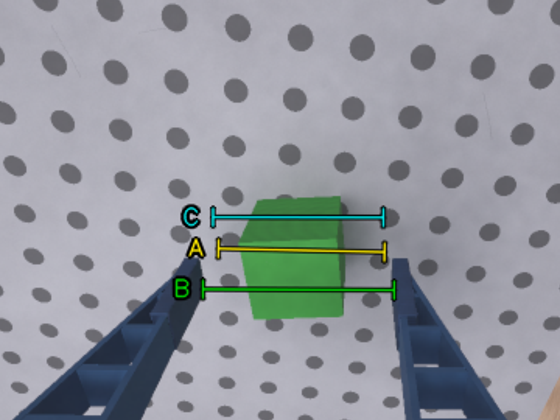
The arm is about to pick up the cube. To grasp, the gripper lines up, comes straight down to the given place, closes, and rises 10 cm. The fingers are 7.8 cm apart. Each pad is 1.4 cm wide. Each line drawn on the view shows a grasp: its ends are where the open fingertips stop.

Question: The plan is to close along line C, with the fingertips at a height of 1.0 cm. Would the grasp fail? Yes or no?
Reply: No
